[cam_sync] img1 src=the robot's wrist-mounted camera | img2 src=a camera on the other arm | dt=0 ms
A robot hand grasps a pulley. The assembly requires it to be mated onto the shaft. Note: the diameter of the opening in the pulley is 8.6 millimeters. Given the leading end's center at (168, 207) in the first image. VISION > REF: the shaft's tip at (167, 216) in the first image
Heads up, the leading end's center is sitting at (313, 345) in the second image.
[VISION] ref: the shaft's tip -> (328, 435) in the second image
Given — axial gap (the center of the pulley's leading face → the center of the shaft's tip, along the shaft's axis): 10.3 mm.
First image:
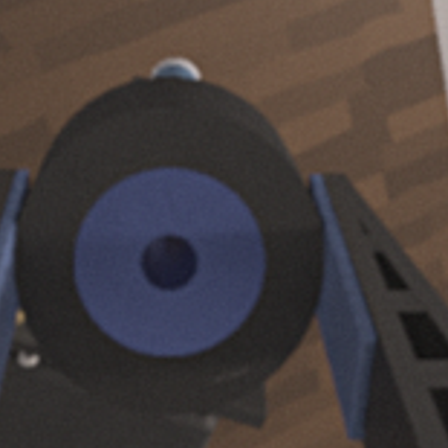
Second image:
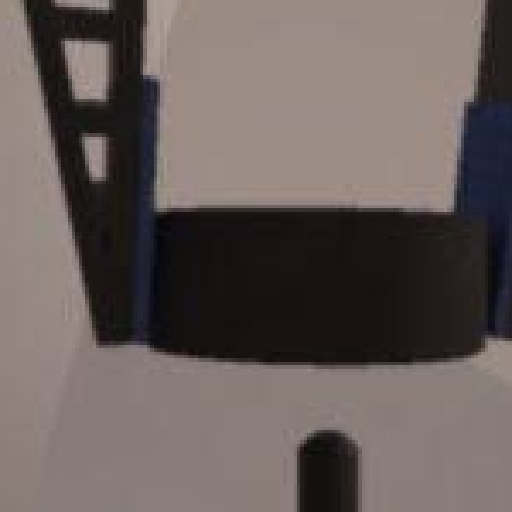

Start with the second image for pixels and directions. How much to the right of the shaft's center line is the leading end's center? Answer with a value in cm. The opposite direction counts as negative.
-0.20

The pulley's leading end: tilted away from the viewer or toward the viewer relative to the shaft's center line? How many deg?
Toward, 5°

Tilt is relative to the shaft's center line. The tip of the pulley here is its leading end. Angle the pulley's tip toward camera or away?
away

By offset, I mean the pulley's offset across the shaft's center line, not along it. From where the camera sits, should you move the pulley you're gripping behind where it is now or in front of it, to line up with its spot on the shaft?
In front

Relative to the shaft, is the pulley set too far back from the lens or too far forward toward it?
Too far back from the lens, 7.6 mm.
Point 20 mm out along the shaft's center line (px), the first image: (163, 285)
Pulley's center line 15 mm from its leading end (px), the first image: (169, 253)
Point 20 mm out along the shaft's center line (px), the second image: (328, 282)
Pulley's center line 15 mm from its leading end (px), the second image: (315, 237)
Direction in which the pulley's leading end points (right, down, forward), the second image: [-0.02, 1.00, -0.03]
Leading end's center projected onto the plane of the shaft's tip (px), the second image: (313, 418)
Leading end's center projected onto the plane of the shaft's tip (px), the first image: (169, 177)

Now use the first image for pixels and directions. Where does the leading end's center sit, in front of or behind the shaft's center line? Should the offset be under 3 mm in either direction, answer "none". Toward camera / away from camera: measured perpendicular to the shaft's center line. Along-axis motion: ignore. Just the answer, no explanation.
In front

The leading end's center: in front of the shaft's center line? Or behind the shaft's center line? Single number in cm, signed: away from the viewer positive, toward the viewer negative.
-0.79
